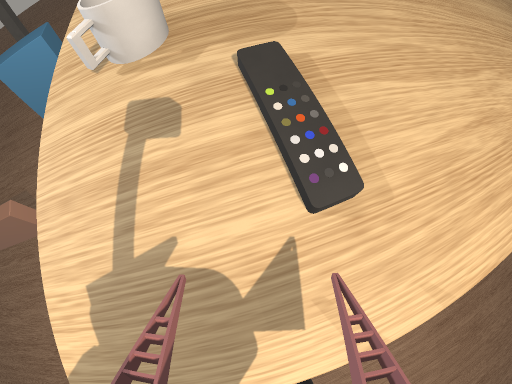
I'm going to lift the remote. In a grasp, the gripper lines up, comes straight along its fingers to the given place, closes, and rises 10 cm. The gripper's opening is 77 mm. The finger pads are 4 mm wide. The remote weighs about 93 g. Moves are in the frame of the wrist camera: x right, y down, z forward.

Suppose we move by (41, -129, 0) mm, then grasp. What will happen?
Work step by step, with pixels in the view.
Open fingertips: (262, 42) and (387, 53)
Their height above the table: 82 mm
Way in: clear.
Between the pads: nothing. They close 83 mm to the side of it.
Answer: The fingers miss it, and close on air.
